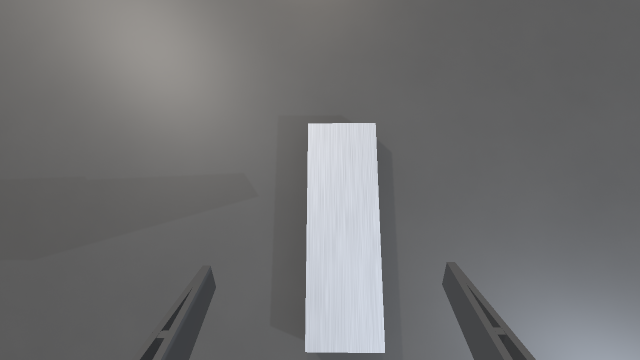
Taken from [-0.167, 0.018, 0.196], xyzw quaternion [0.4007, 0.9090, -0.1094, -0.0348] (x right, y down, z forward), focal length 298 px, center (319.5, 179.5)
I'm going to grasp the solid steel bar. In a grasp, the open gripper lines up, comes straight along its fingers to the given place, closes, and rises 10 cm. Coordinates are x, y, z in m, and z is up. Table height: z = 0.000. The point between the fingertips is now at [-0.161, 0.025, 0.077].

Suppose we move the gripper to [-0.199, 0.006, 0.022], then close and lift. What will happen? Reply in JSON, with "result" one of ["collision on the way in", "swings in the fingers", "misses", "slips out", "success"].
{"result": "slips out"}

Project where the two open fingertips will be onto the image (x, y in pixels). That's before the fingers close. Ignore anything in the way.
[273, 196] and [422, 193]
